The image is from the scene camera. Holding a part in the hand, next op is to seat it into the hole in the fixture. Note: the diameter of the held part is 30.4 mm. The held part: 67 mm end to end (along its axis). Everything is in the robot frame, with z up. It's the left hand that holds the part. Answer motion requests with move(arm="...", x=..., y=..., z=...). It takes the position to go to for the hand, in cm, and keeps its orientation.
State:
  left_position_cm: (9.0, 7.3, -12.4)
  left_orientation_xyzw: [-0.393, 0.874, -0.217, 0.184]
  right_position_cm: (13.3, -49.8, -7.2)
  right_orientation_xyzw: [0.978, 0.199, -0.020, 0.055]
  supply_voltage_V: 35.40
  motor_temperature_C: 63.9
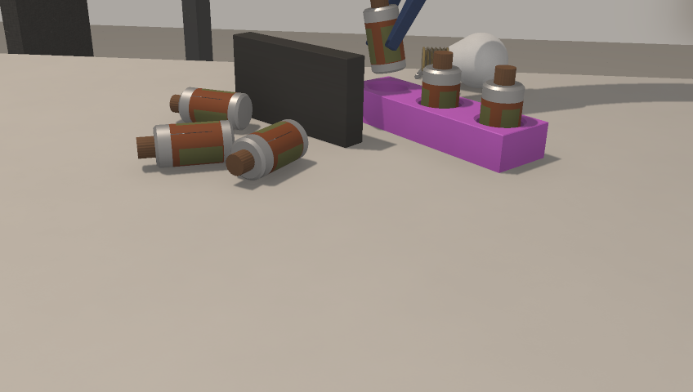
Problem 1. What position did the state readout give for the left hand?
(9.0, 7.3, -12.4)
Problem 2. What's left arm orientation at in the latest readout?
[-0.393, 0.874, -0.217, 0.184]
